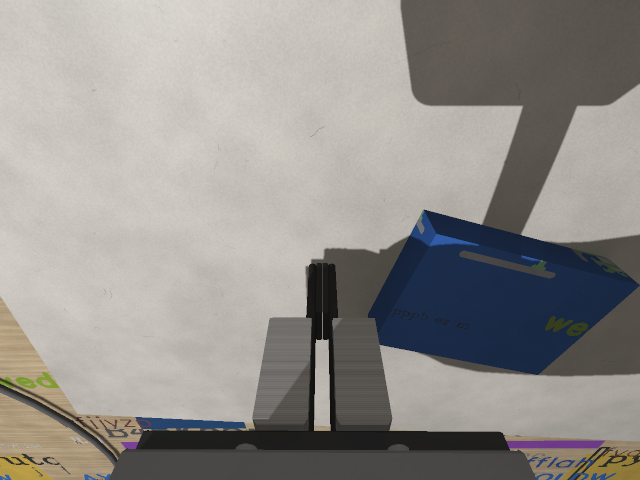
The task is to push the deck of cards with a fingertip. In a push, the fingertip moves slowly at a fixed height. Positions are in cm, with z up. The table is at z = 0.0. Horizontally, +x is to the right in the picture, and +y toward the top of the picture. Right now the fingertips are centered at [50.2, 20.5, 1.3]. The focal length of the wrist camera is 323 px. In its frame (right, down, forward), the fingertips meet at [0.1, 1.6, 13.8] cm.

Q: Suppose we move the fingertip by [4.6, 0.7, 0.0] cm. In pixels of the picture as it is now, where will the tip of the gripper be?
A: [432, 263]

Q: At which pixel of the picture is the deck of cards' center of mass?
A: [487, 301]

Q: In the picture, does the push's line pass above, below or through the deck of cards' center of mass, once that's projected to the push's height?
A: Above it

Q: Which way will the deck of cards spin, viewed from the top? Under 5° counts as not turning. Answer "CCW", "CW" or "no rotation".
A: CW

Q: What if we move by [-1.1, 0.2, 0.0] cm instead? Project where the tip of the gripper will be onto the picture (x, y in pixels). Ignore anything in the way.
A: [295, 272]

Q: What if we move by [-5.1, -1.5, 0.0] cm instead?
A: [208, 301]

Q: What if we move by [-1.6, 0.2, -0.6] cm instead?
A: [286, 264]
